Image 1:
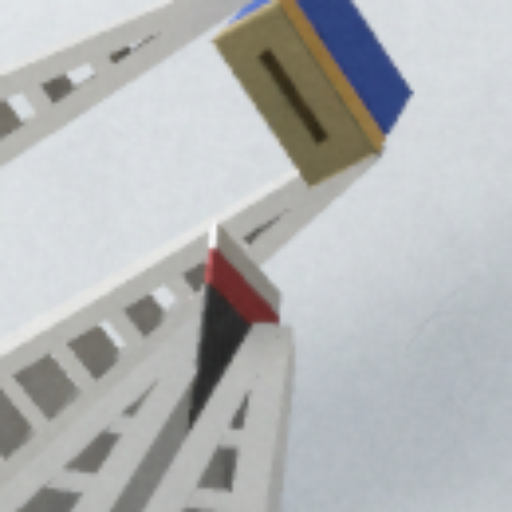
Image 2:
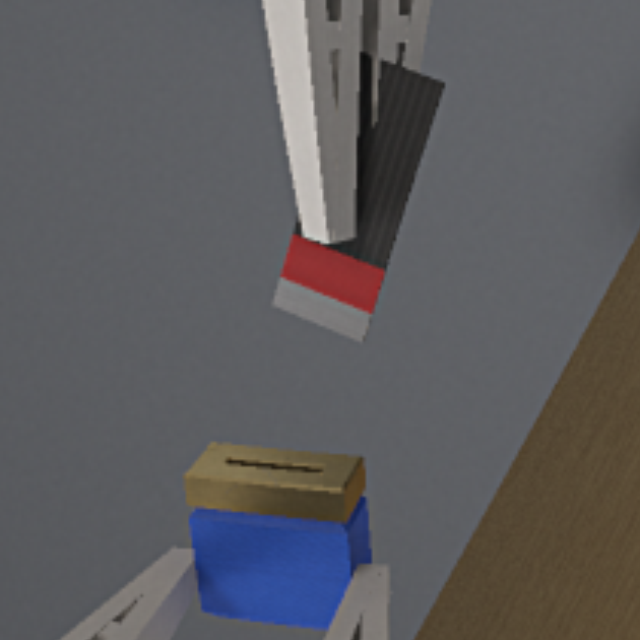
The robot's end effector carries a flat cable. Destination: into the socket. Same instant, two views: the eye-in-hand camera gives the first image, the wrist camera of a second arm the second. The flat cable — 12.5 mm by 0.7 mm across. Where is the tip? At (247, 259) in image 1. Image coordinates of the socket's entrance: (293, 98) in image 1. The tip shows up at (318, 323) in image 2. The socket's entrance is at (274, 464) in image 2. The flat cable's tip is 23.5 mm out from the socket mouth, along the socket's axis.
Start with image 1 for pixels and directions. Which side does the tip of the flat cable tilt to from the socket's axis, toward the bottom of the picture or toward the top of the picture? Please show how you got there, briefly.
Tip at (247, 259)
10 mm back along its center line: (241, 318)
If it were straight, that would be at (221, 298)
The difference has a component of 21.1 px toward the bottom of the picture
At about 8.04 px/mm, that's 21.1 / 8.04 = 2.6 mm
Its tail end leans asin(2.6 / 10) = 15° that way, so its tip points toward the top of the picture
Answer: up

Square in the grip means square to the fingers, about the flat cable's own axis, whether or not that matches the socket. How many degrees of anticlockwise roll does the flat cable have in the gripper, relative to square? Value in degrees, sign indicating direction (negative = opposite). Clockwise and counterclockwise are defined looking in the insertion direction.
+28

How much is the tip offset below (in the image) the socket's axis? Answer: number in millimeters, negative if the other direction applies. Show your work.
Tip at (247, 259), socket at (293, 98)
Gap along the axis ≈ 23.5 mm
Pushed straight in, it lands at (299, 179)
Its miss has a component of 81.6 px toward the bottom of the picture
Scale that way ≈ 7.33 px/mm
Offset = 81.6 / 7.33 = 11.1 mm
Answer: +11.1

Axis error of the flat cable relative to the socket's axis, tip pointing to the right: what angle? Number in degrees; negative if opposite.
-11
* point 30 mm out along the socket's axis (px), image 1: (221, 193)
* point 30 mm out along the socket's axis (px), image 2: (257, 256)
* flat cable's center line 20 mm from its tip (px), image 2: (361, 177)
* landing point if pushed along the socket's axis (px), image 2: (330, 489)
